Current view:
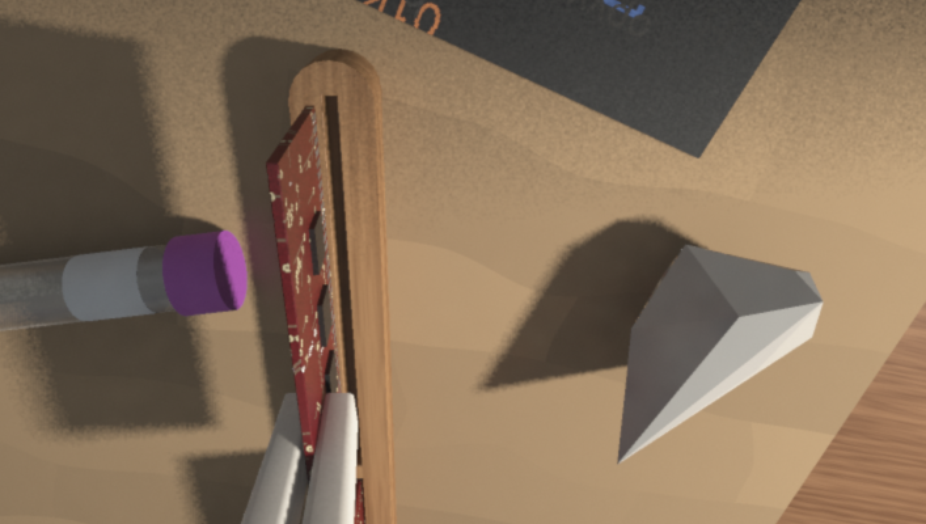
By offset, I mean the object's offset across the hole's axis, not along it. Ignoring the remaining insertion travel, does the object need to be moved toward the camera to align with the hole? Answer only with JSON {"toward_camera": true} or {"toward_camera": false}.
{"toward_camera": false}
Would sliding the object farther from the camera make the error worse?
No
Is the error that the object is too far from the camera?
No
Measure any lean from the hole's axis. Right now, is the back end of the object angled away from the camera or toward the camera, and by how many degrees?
Toward the camera, 2 degrees
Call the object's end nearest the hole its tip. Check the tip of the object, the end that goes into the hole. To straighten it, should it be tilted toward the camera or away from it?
Toward the camera
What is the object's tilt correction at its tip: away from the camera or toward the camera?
The tip needs 2° toward the camera.
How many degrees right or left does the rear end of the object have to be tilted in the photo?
2° left.
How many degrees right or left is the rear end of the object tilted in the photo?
2° right.
